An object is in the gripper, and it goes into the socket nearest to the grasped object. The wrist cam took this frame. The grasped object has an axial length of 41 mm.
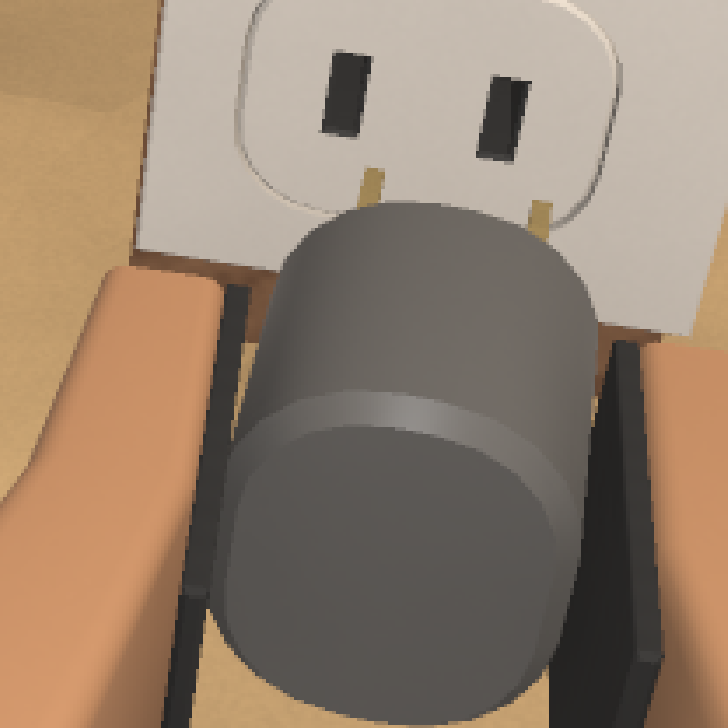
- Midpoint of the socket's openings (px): [424, 107]
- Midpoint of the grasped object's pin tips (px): [452, 215]
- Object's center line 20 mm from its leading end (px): [424, 375]
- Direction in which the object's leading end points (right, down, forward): [0.17, -0.53, 0.83]
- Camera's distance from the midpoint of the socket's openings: 19.9 cm
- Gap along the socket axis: 13.5 mm
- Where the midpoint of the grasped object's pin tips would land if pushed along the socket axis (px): [458, 120]
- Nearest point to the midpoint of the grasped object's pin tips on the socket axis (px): [416, 201]
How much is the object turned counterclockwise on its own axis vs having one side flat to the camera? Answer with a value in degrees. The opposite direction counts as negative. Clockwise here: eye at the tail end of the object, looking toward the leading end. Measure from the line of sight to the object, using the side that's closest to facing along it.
-1
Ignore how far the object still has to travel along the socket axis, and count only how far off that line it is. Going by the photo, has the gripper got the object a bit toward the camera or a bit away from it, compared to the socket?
A bit away from the camera, 1.1 mm.
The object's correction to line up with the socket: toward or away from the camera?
Toward
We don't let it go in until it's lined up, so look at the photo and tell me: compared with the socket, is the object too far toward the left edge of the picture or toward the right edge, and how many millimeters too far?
Toward the right edge, 2.8 mm
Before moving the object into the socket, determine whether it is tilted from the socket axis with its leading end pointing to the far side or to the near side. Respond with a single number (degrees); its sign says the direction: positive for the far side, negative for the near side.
0
